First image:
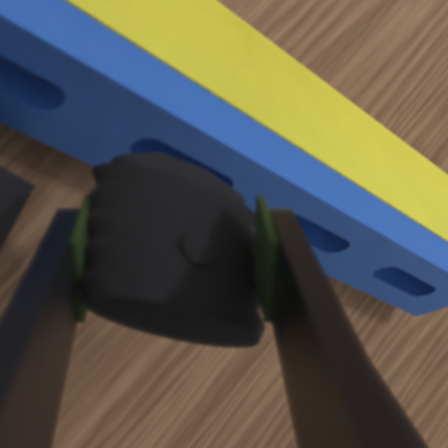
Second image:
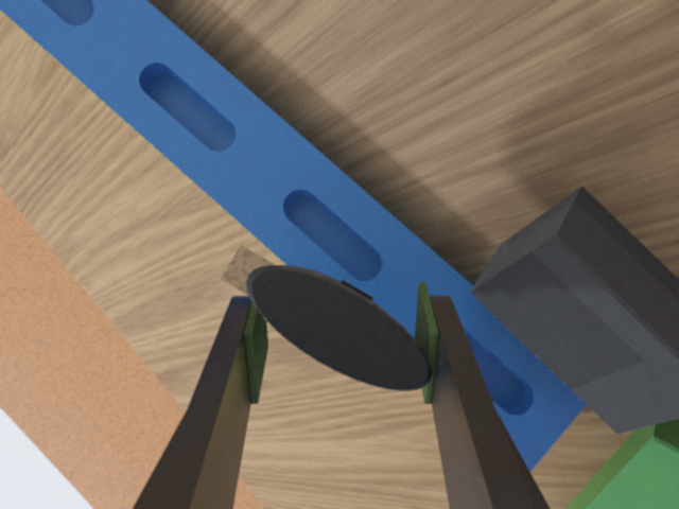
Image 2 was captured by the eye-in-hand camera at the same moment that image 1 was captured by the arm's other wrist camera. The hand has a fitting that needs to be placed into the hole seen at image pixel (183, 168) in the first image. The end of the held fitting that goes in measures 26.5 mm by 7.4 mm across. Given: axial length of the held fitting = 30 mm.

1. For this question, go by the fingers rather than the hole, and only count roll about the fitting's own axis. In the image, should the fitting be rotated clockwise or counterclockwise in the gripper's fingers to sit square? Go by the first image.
counterclockwise

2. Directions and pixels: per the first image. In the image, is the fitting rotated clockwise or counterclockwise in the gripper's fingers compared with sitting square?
clockwise

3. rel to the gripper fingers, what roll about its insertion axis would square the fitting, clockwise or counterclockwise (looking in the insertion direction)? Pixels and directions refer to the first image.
counterclockwise

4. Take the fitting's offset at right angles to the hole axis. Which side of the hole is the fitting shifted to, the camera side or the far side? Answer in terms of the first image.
The camera side, 16.8 mm.

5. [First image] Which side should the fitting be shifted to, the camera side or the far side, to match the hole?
The far side, 16.8 mm.

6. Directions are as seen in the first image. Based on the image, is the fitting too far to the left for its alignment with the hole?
Yes

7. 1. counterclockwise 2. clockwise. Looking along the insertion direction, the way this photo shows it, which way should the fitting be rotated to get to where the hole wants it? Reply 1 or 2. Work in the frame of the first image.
2

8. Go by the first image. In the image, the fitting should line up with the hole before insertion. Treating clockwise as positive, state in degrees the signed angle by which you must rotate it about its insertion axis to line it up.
+11°

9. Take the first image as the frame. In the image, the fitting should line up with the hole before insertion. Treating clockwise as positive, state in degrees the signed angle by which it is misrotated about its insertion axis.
-11°

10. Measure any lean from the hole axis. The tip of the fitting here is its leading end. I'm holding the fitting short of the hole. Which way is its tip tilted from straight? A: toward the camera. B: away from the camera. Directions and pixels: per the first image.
B

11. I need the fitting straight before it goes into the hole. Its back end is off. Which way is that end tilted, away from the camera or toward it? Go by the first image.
Toward the camera.

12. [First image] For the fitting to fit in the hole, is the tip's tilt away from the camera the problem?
Yes
